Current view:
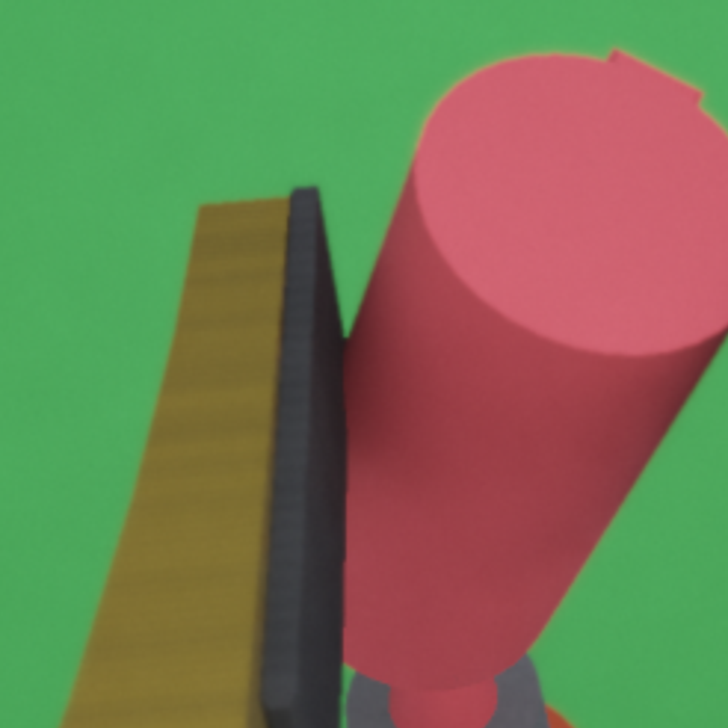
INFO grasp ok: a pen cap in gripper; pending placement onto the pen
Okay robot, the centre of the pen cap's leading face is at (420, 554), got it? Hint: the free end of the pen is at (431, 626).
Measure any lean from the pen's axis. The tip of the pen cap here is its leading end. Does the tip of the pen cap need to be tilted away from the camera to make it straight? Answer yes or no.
no

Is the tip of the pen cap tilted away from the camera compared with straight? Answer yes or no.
yes

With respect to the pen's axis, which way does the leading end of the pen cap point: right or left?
left

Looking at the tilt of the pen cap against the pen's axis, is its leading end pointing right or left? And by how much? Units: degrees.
left, 16.9°
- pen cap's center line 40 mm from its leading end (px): (589, 208)
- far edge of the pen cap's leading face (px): (411, 427)
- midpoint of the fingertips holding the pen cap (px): (533, 256)
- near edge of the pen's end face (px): (436, 654)
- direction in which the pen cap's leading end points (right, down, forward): [-0.27, 0.64, 0.72]

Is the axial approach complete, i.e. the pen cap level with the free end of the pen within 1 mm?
no
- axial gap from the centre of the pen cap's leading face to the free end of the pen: 8.1 mm
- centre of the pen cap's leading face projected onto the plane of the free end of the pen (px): (431, 629)
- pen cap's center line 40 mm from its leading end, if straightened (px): (346, 83)
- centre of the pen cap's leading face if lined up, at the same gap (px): (420, 551)
